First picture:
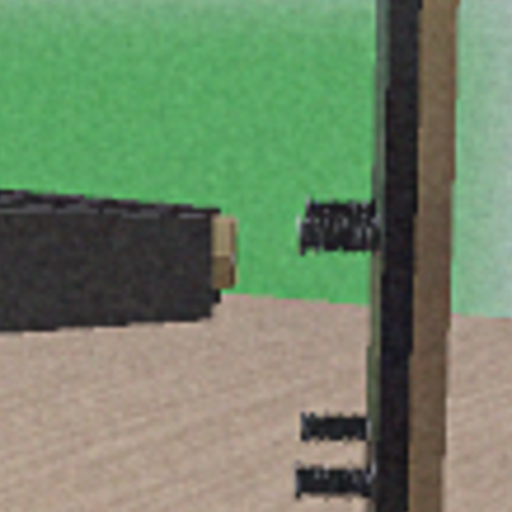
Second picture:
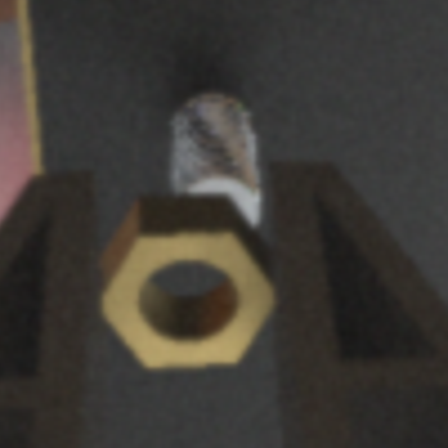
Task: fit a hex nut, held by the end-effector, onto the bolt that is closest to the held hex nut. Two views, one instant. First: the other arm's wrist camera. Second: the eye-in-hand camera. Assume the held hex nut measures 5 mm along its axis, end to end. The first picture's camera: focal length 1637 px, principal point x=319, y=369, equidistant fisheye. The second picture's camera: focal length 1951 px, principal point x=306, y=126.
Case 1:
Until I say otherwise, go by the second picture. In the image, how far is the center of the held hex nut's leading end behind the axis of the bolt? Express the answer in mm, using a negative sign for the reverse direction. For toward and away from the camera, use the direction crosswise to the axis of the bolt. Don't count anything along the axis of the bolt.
-2

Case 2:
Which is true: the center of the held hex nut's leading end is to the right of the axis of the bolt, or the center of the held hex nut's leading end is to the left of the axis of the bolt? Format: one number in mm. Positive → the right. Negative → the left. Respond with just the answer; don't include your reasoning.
-2

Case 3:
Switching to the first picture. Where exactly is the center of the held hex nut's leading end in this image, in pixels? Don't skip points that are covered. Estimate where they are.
x=235, y=252

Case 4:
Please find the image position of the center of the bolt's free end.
x=299, y=235

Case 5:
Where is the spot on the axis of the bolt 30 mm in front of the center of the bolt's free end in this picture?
x=88, y=231

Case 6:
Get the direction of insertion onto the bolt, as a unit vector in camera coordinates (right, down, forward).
[1.00, 0.02, -0.01]

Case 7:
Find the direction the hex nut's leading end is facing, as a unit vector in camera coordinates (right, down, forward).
[1.00, 0.02, -0.01]

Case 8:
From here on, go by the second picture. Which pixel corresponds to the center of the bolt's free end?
x=217, y=212

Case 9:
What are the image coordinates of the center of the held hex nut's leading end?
x=186, y=255

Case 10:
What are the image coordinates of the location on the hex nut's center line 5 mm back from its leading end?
x=188, y=300

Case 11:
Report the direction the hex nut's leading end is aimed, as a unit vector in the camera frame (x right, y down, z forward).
[-0.07, -0.50, 0.86]

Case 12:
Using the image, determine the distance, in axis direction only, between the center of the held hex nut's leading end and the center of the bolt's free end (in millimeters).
9

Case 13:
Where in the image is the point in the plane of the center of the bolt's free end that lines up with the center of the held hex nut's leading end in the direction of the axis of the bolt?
x=184, y=183

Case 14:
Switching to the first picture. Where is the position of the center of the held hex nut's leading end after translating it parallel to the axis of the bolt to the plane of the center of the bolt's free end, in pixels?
x=298, y=254

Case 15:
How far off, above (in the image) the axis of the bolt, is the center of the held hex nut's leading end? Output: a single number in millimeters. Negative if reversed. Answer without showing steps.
-3

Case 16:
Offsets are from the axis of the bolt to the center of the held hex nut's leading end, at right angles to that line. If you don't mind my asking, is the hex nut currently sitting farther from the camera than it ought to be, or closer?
closer

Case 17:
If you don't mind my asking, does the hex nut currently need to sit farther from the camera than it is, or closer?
farther
